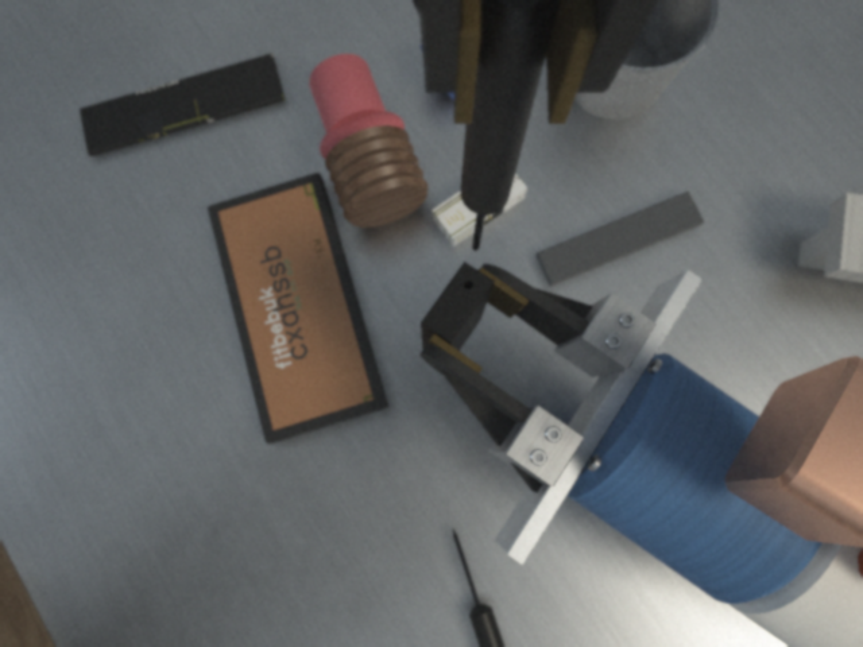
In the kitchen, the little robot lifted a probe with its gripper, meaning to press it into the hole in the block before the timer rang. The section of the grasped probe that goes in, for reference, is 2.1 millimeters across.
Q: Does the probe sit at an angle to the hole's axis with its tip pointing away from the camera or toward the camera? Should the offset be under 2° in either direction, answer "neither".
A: neither
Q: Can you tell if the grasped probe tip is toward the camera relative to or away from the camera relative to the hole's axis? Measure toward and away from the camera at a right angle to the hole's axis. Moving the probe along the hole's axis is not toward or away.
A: Away
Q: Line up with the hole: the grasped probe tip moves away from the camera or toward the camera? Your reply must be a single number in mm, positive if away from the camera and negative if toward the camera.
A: -2
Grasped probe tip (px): [475, 250]
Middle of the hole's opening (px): [468, 284]
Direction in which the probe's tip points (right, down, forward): [0.02, 0.22, 0.97]
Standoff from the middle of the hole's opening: 25 mm
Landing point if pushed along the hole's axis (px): [469, 277]
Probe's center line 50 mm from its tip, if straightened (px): [494, 159]
